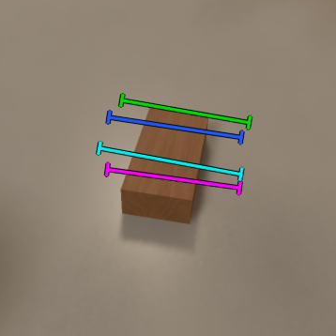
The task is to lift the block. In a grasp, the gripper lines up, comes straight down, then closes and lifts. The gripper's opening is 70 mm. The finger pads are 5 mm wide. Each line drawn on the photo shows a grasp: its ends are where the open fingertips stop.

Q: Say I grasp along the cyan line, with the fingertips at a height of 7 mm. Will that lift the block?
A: Yes
